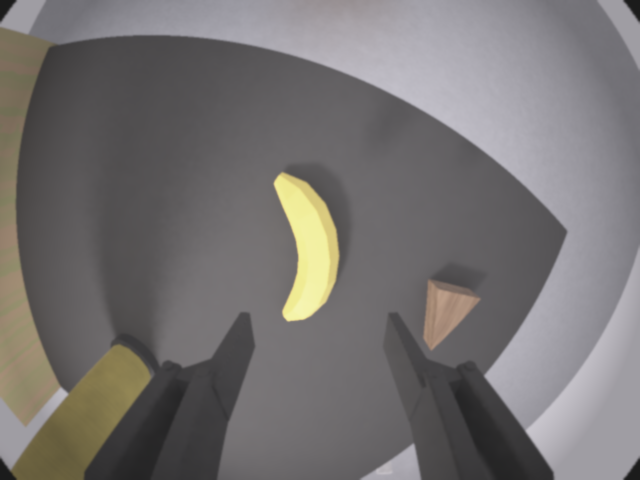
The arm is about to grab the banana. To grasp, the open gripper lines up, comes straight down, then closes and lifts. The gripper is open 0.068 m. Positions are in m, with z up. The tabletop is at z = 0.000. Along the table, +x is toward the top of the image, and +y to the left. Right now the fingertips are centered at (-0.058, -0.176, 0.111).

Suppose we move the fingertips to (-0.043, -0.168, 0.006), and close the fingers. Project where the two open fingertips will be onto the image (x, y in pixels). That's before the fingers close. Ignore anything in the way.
(272, 245) and (348, 245)

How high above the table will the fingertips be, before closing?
0.006 m

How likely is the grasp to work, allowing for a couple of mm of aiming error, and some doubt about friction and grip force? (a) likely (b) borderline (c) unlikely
a
